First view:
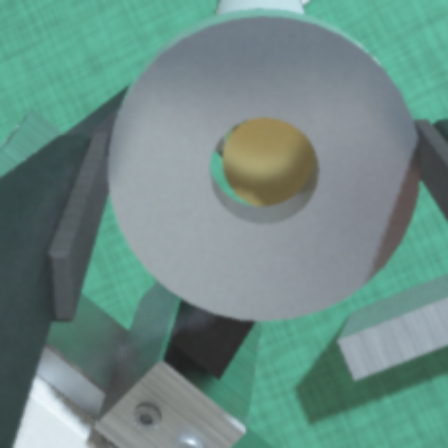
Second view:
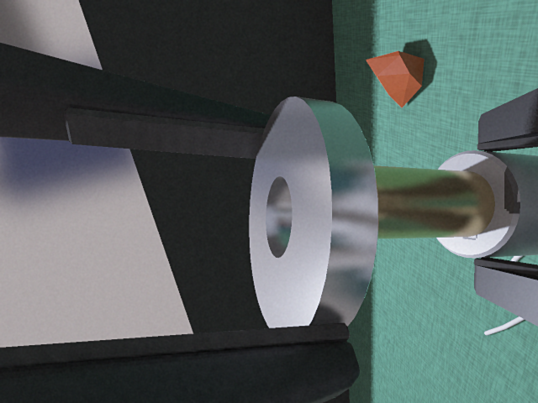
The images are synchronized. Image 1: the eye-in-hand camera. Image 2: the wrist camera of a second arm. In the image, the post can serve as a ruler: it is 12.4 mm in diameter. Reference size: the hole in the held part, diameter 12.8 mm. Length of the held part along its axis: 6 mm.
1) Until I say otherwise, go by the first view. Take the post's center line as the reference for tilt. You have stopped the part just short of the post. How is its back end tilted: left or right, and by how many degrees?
Right, 2°
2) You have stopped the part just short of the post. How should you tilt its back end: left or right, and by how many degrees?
Left, 2°
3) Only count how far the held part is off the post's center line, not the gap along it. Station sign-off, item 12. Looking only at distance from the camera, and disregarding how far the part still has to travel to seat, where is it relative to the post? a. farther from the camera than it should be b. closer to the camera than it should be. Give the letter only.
b
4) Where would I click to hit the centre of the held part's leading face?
[261, 156]
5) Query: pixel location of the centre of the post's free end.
[270, 162]
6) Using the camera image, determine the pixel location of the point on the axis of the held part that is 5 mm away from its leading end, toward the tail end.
[263, 168]
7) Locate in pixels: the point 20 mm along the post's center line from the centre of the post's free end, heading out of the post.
[274, 218]
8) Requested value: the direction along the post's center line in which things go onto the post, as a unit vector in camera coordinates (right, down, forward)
[0.05, -0.13, 0.99]
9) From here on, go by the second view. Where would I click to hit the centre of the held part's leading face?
[312, 217]
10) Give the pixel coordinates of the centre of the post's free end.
[350, 202]
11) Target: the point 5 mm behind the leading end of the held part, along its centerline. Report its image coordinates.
[283, 217]
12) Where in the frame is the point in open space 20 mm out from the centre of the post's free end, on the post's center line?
[231, 199]
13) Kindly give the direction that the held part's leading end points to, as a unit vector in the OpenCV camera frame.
[0.95, 0.04, 0.29]
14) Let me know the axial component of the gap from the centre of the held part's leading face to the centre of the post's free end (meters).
0.0062 m
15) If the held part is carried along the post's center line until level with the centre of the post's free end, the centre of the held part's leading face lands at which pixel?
[345, 217]
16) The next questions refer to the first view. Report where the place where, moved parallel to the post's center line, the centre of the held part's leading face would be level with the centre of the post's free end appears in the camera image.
[260, 141]
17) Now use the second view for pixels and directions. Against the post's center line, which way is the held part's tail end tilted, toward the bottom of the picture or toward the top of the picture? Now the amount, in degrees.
Up, 1°
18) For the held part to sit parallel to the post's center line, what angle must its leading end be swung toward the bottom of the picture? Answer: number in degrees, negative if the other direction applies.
-1
